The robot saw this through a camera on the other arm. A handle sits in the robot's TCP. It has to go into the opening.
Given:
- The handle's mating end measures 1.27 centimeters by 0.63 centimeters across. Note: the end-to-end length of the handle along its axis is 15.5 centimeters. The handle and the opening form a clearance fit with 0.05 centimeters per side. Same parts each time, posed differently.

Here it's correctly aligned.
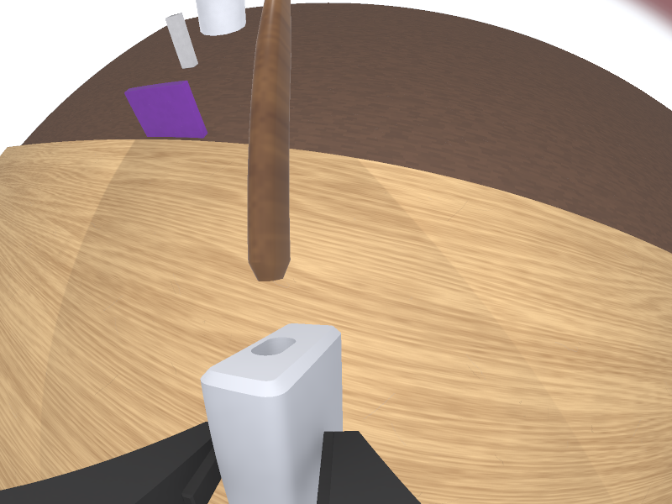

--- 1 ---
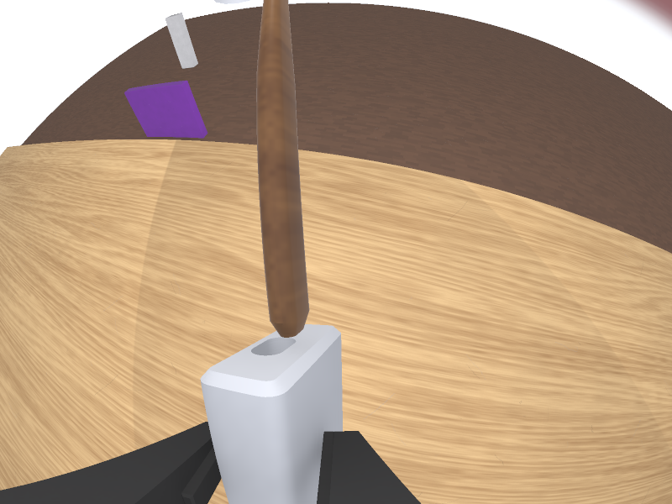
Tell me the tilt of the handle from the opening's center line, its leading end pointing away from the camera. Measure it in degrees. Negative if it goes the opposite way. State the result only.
3.0

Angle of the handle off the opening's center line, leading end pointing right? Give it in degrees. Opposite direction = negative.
3.1

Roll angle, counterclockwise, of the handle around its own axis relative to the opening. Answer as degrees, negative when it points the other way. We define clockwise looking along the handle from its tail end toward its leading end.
0.0
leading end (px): (292,331)
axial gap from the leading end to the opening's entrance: 3.0 mm

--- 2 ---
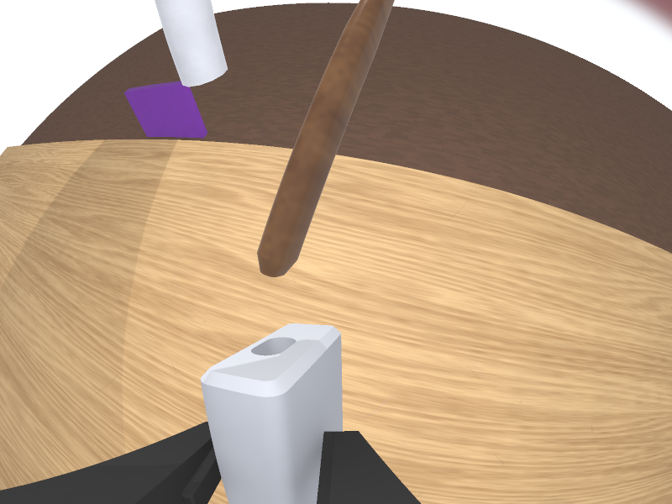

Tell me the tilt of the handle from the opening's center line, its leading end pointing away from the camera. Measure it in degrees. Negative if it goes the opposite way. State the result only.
12.0

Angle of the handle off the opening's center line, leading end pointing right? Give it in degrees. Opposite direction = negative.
-19.4

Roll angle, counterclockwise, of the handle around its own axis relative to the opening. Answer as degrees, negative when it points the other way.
0.0
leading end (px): (272,272)
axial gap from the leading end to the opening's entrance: 16.4 mm

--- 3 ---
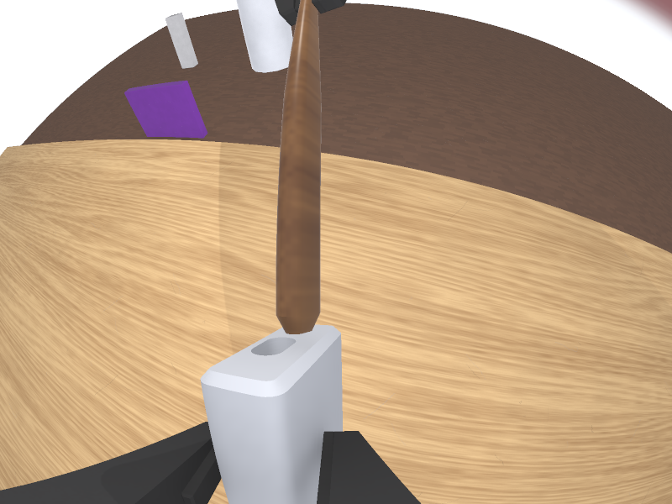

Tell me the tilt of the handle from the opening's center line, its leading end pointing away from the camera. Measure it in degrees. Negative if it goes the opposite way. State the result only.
-6.0

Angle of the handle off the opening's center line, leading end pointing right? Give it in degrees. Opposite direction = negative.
-2.3

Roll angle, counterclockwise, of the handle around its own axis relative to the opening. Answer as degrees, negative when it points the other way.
-11.2
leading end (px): (299,331)
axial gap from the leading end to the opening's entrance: 3.2 mm

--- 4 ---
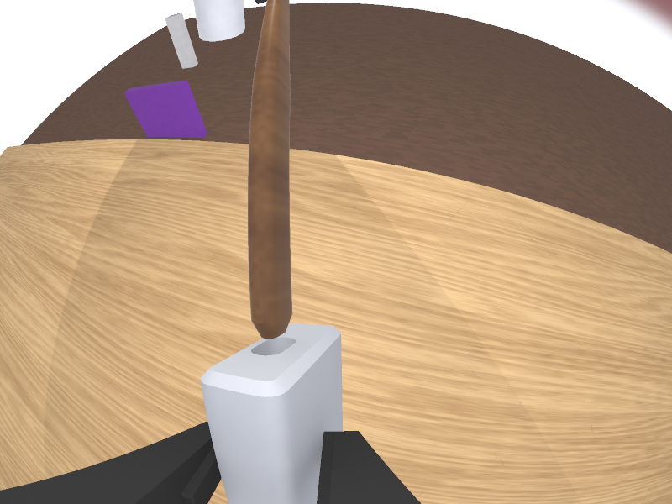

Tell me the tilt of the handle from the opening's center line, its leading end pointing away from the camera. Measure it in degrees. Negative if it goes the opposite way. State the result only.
0.0

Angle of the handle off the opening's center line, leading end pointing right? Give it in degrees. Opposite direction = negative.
-0.1

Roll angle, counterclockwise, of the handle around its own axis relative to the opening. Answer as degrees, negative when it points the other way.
0.0
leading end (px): (273,334)
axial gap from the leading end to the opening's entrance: 2.7 mm

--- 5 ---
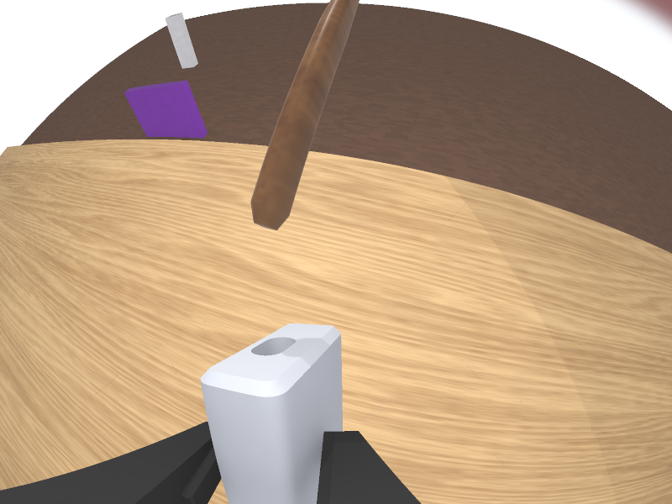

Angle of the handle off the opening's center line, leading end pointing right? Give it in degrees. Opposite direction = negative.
-16.8

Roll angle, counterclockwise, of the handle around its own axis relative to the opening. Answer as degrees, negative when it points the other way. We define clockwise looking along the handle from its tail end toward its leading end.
1.8
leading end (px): (265,226)
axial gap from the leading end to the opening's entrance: 26.6 mm

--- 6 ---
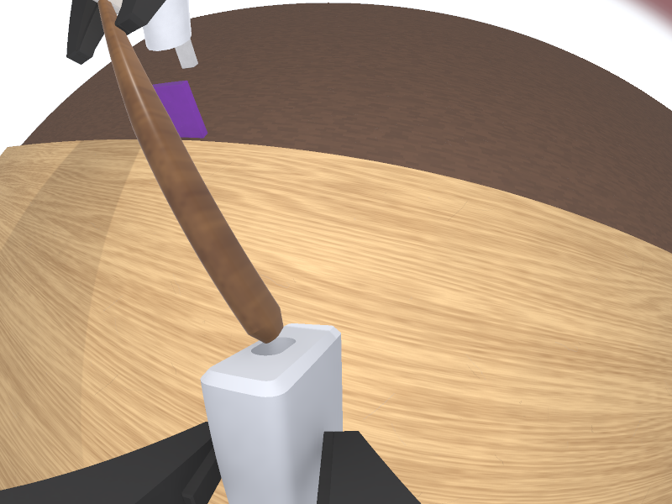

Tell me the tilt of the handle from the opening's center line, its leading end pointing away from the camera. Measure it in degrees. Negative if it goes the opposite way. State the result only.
0.2

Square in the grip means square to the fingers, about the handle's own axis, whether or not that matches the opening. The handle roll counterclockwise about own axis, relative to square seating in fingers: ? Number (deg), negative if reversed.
4.4

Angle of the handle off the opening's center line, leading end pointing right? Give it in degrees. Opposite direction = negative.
30.3

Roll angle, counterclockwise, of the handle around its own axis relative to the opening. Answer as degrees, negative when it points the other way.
6.5
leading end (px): (274,334)
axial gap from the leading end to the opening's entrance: 2.5 mm

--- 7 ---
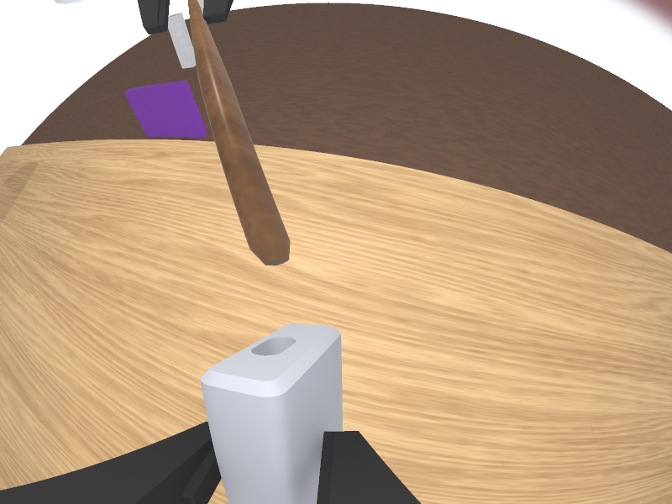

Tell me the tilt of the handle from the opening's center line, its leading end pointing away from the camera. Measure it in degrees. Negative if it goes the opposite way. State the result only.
-14.8

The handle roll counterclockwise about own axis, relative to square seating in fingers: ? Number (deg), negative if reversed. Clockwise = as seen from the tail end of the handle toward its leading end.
-29.5

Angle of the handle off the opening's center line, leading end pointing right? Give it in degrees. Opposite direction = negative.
19.0

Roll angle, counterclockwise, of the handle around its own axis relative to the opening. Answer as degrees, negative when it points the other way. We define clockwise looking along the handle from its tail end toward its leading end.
0.5
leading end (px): (277,261)
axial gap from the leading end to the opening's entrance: 18.8 mm
